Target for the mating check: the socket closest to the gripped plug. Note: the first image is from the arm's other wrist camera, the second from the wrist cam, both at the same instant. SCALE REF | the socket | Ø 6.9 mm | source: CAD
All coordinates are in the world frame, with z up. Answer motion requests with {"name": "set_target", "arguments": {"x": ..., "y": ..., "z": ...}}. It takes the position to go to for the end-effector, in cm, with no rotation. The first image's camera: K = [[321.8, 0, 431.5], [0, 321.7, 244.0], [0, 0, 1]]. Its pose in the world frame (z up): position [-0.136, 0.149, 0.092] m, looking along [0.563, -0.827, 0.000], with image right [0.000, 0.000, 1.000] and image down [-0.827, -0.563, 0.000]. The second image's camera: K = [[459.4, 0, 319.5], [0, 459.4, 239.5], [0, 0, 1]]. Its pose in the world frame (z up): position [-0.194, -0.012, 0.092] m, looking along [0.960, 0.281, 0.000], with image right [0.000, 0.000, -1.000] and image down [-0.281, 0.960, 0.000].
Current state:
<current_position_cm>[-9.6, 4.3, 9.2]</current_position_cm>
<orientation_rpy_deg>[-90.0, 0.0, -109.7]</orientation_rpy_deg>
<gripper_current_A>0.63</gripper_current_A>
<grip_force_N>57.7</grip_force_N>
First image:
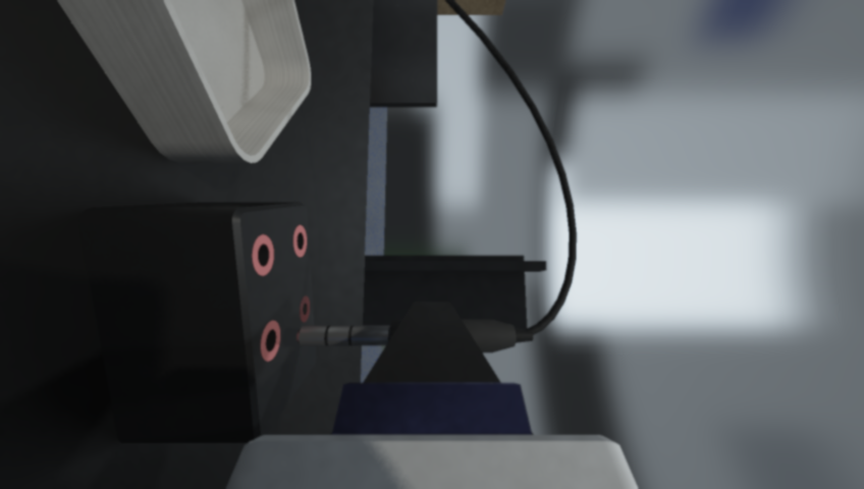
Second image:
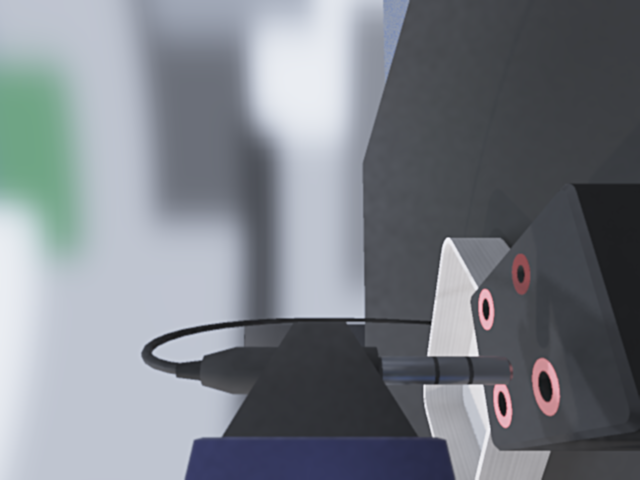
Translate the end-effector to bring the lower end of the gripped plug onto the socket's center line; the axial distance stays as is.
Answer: {"name": "set_target", "arguments": {"x": -9.8, "y": 4.6, "z": 9.2}}
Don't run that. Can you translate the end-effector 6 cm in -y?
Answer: {"name": "set_target", "arguments": {"x": -9.6, "y": -1.7, "z": 9.2}}
